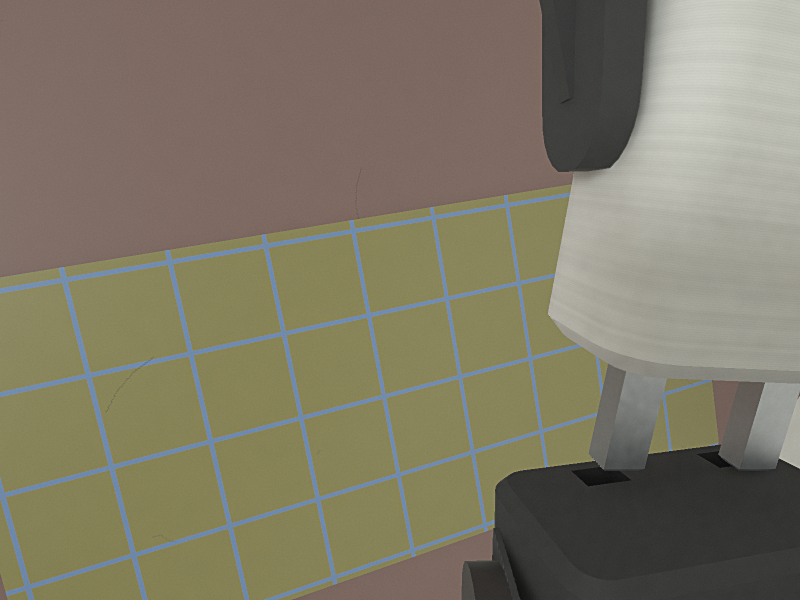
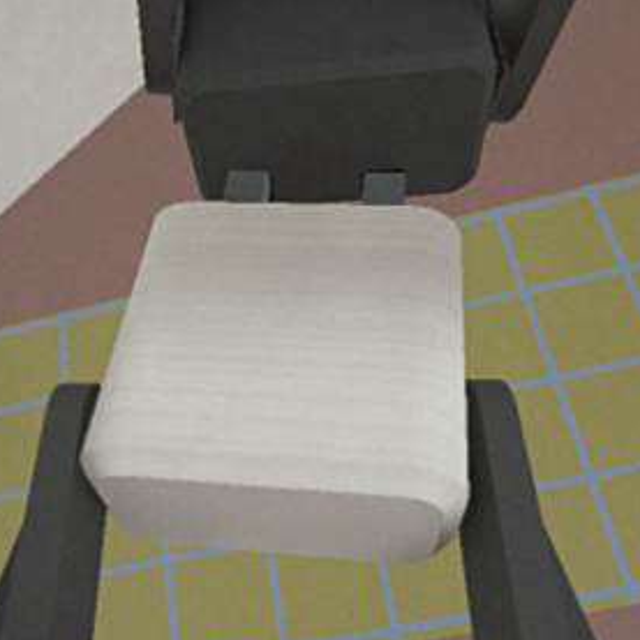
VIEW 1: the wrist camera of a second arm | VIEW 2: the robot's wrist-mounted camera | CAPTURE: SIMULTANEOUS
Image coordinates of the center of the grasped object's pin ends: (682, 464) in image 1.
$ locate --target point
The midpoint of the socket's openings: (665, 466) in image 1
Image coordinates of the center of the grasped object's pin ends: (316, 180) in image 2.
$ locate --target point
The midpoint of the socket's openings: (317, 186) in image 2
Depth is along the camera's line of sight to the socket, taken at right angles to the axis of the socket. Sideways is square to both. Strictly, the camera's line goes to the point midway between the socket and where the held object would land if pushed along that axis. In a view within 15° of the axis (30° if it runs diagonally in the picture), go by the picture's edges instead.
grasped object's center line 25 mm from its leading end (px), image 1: (726, 299)
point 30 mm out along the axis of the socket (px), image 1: (677, 271)
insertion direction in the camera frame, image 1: [0.03, 0.99, 0.16]
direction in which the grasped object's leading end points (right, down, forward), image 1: [-0.11, 0.97, 0.23]
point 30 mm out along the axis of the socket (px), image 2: (324, 334)
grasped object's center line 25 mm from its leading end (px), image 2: (300, 295)
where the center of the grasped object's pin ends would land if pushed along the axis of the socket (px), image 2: (316, 171)
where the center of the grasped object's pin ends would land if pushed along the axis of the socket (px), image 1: (681, 477)

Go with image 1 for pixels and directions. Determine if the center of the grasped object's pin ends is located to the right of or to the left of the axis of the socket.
right

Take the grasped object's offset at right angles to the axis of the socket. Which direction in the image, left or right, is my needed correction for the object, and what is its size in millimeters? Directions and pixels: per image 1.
Left, 2.2 mm

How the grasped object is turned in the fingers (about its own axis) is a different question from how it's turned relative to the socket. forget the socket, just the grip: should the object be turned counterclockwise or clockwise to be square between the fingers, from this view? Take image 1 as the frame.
clockwise

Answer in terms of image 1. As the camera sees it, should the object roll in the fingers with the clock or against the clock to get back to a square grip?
with the clock

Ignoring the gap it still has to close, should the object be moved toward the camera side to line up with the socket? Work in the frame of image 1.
No

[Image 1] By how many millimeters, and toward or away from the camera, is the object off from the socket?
2.5 mm toward the camera.

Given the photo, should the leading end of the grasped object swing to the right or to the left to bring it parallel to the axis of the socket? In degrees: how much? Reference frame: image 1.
9° right
